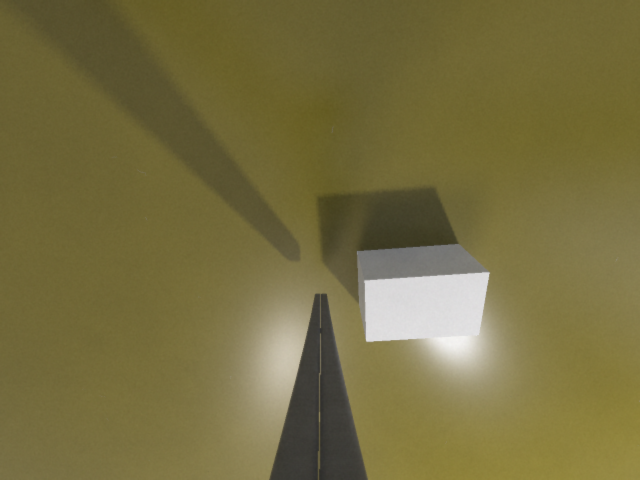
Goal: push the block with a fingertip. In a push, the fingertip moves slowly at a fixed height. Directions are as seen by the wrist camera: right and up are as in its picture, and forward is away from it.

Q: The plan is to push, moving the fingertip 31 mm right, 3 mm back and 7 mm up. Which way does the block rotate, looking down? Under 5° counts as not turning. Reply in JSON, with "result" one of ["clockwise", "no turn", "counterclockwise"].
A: {"result": "clockwise"}
